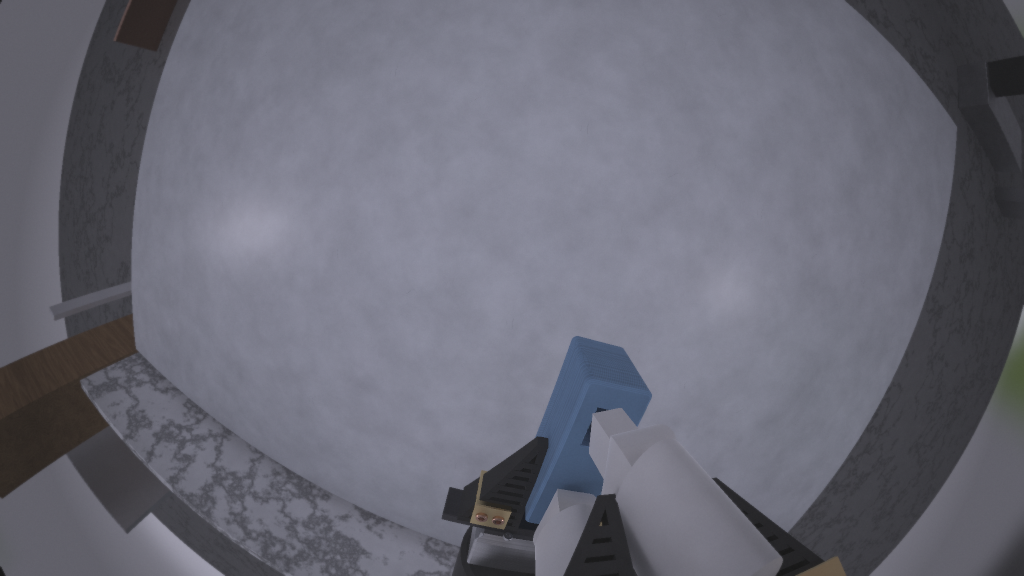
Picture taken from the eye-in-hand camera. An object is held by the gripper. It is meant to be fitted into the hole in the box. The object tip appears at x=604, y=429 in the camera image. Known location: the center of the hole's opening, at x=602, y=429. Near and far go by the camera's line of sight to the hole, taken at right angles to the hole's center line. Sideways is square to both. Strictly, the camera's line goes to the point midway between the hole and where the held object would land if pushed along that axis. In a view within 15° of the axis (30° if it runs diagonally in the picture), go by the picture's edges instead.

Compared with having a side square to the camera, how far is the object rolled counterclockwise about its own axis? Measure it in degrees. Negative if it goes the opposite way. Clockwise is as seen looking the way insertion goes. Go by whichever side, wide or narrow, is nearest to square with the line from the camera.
-30.3
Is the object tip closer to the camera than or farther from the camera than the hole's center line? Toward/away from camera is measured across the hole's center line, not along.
Closer
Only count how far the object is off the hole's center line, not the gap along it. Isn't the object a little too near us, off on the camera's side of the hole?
Yes
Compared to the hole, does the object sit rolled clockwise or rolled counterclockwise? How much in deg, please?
Counterclockwise, 17.4°
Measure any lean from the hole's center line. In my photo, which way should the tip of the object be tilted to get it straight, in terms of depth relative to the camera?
Away from the camera
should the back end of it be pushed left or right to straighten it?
left
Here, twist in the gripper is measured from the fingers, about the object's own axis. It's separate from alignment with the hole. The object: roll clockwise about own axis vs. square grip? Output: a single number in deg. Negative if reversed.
+0.3
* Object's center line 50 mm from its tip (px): x=679, y=541
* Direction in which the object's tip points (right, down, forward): [-0.19, -0.26, 0.95]
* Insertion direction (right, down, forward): [0.03, -0.23, 0.97]
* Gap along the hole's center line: 10.7 mm
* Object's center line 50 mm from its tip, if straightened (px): x=639, y=546
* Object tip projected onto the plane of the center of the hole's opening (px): x=598, y=413
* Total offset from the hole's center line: 8.1 mm
